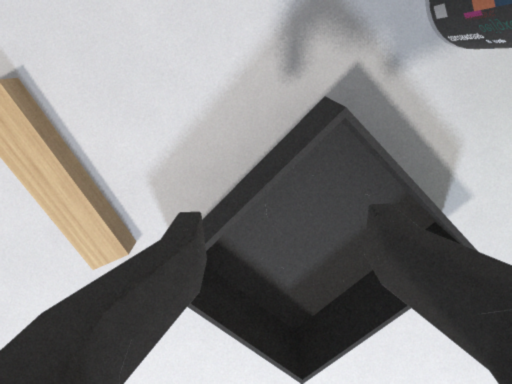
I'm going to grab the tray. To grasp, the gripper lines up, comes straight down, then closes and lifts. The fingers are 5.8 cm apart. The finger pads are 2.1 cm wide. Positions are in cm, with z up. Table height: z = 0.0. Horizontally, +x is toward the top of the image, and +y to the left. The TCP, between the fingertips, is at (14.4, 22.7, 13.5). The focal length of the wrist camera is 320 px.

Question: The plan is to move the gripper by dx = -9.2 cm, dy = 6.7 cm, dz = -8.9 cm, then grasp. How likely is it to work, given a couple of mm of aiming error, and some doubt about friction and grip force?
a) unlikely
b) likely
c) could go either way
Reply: b

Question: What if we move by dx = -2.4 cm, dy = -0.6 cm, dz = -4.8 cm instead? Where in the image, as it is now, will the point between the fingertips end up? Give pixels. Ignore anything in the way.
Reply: (286, 227)
